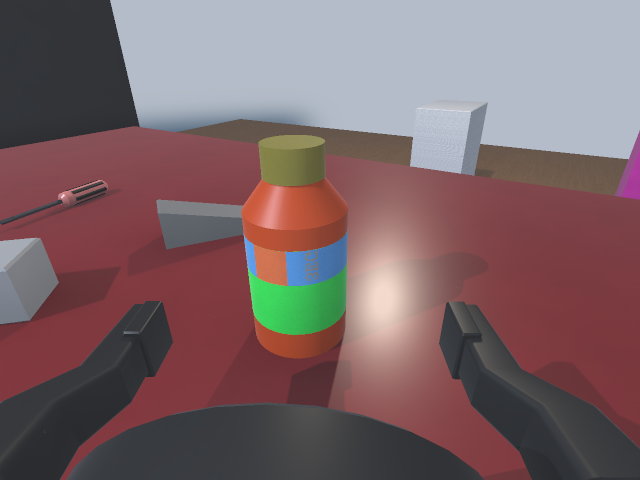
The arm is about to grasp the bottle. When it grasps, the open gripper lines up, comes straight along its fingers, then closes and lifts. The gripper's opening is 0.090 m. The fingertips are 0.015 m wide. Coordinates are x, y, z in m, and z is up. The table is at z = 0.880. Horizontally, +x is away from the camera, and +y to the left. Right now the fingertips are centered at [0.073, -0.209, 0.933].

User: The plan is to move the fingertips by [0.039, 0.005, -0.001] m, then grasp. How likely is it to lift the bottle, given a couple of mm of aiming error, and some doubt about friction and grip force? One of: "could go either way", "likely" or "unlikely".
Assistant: unlikely

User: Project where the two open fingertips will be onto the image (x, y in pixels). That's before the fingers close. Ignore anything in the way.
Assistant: [191, 263] and [401, 263]

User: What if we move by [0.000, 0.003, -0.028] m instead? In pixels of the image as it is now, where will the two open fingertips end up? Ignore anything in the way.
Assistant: [175, 381] and [422, 383]

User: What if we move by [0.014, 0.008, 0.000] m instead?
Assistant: [162, 296] and [408, 297]

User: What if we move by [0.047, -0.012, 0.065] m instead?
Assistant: [213, 97] and [462, 94]

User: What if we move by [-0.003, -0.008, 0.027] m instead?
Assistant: [174, 254] and [487, 253]

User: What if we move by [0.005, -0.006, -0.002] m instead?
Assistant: [192, 317] and [453, 318]

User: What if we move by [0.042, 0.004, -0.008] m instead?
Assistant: [197, 273] and [401, 273]
